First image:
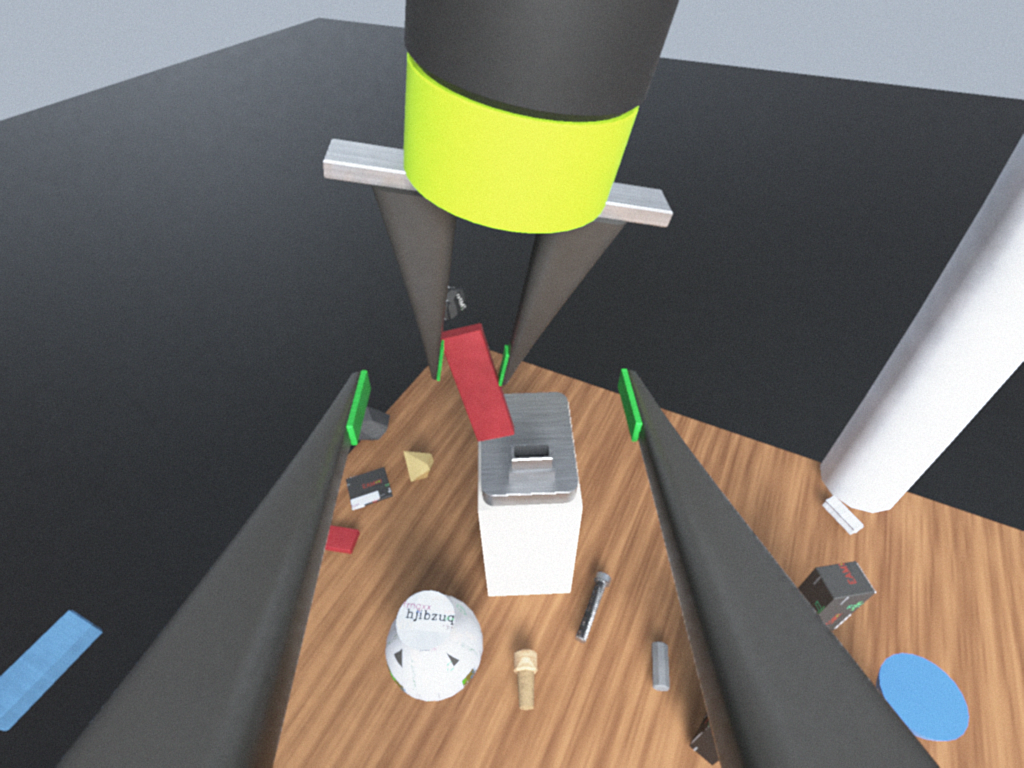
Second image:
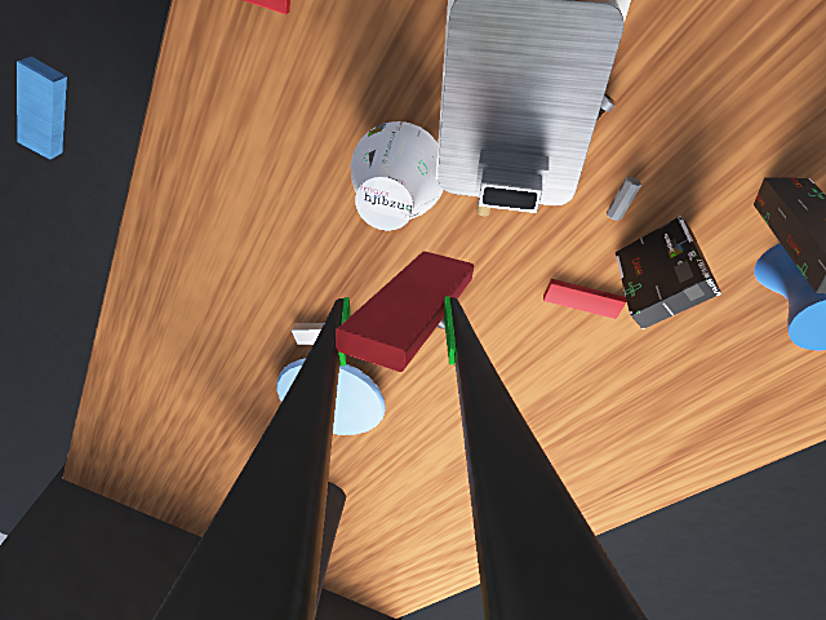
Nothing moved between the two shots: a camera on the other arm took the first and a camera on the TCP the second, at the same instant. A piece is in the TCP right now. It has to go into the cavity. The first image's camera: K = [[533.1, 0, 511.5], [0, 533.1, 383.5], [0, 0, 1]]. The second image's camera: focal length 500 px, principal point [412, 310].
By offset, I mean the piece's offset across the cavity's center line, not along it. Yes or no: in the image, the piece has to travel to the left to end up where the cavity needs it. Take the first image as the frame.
No
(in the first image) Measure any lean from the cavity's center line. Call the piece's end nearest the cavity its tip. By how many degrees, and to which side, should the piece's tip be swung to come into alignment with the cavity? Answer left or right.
13 degrees, left
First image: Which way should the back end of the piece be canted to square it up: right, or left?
It should be canted right.
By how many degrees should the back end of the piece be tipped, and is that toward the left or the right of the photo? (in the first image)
13°, toward the right.
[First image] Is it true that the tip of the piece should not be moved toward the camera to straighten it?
Yes
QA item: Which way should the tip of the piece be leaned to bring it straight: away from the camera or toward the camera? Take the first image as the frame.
The tip should be leaned 16° away from the camera.
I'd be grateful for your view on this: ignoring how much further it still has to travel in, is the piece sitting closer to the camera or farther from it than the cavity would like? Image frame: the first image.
closer
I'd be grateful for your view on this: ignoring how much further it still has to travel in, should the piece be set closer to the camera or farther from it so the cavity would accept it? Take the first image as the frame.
farther
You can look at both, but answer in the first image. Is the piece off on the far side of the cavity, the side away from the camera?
No
